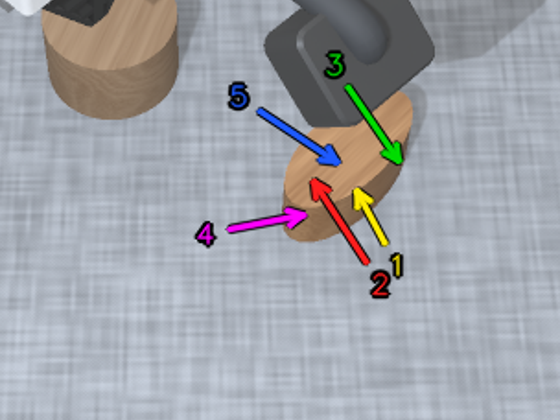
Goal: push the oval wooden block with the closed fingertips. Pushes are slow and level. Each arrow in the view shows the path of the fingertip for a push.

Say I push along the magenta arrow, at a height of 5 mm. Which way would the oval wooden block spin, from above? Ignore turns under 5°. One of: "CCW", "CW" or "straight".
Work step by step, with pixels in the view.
The push goes from [229, 229] to [303, 215].
In the view, it goes mostly right.
The center of mass is at [346, 165]. Projected to the push's height, it's at [345, 177].
The push's line passes below the center of mass.
Pushing right, below the center of mass, turns it counterclockwise.
Answer: CCW
